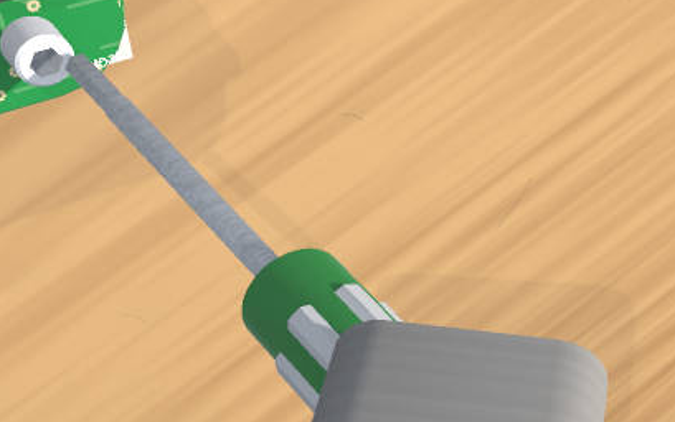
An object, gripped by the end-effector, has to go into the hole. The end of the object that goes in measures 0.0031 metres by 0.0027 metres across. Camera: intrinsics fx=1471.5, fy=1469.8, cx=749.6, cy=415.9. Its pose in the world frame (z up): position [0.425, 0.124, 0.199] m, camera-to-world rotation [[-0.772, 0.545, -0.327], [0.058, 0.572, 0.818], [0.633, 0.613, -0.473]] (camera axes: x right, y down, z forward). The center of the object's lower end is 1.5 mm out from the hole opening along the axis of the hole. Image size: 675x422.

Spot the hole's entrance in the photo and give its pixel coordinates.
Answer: (46,62)

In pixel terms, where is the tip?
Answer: (77,64)

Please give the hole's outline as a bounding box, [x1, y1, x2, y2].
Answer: [29, 48, 62, 77]

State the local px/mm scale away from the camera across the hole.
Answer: 8.0

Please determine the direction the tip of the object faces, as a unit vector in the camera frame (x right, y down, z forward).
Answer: [-0.66, -0.60, 0.46]

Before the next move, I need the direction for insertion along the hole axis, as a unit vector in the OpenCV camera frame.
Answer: [-0.63, -0.61, 0.47]

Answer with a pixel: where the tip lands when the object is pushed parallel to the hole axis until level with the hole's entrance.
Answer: (72,57)

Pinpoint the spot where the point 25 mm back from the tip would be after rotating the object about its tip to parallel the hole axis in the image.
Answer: (176,182)

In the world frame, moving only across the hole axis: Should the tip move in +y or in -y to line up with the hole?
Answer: -y

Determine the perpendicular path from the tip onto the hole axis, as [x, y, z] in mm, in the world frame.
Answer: [2.7, -0.9, 0.0]

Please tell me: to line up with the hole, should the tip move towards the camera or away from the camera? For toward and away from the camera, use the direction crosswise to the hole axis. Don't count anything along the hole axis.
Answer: Towards

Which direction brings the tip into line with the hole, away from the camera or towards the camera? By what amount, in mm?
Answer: 1 mm towards

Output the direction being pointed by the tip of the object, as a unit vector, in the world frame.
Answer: [0.04, -0.01, -1.00]

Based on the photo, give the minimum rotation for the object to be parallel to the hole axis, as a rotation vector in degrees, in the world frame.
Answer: [0, 2, 0]

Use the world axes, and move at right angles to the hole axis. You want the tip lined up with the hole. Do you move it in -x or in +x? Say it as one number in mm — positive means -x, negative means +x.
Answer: -3

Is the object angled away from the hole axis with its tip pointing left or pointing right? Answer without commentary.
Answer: Left

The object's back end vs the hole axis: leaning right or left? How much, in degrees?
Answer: 2 degrees right

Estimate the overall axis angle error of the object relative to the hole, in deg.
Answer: 2
